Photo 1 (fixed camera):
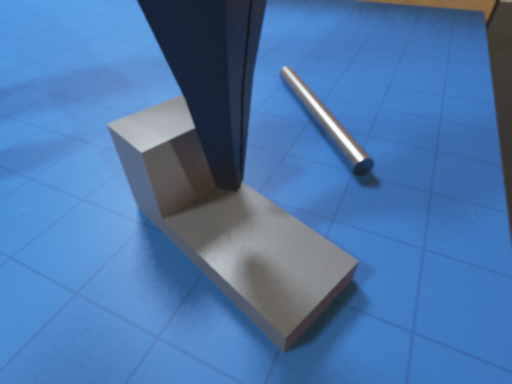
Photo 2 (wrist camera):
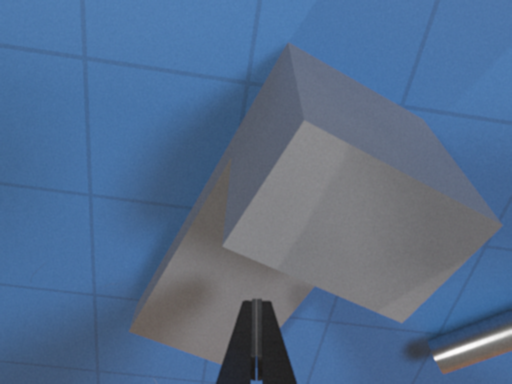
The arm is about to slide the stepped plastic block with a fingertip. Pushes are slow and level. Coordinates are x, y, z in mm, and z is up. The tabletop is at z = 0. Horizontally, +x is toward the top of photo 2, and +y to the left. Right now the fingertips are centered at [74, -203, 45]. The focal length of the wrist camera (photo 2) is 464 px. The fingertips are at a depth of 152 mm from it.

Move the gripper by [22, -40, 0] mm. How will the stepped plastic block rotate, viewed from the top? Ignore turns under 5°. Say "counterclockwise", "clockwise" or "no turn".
counterclockwise
